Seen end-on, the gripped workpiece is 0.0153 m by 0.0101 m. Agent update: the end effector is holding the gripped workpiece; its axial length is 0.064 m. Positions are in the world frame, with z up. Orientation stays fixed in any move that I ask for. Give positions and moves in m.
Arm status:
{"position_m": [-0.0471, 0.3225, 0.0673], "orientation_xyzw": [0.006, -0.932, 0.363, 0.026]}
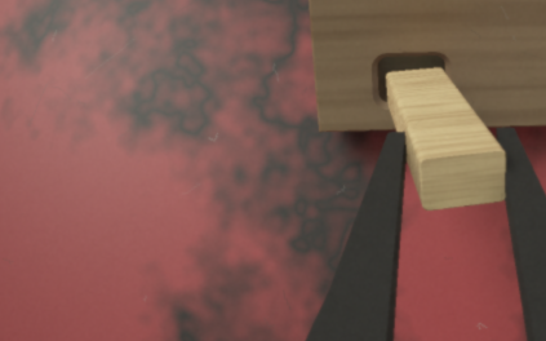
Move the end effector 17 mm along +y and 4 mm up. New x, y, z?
[-0.0471, 0.3395, 0.0713]
